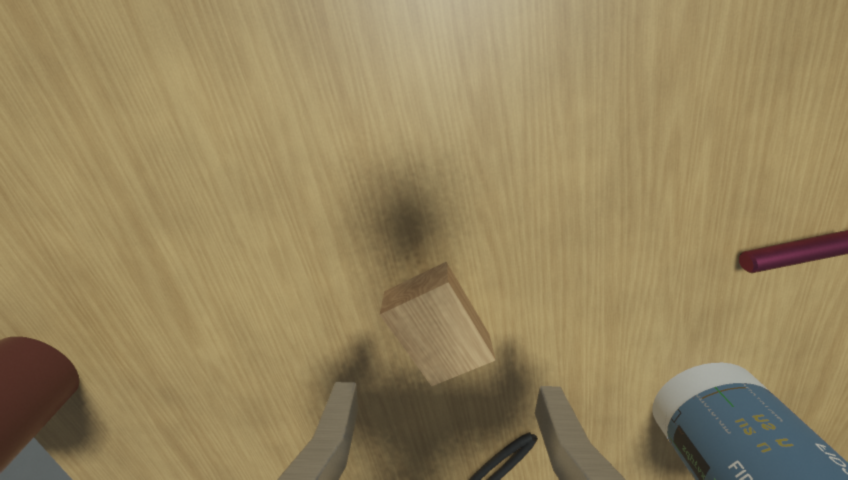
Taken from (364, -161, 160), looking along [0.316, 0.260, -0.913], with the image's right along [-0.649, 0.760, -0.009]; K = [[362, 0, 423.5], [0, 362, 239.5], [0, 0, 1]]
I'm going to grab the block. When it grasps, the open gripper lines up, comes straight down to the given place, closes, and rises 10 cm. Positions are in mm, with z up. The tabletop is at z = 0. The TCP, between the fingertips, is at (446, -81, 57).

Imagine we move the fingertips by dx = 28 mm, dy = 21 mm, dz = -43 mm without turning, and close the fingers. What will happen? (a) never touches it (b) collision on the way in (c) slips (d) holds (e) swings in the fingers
c

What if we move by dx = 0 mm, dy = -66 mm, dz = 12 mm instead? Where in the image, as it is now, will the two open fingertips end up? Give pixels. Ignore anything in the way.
(179, 324) and (402, 328)

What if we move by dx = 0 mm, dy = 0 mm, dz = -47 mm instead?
(373, 322) and (511, 325)

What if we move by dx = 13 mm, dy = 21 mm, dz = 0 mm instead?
(380, 439) and (548, 442)

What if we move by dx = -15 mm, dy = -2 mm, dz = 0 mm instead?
(378, 372) and (564, 375)

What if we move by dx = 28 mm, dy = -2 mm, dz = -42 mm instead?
(336, 361) and (471, 363)
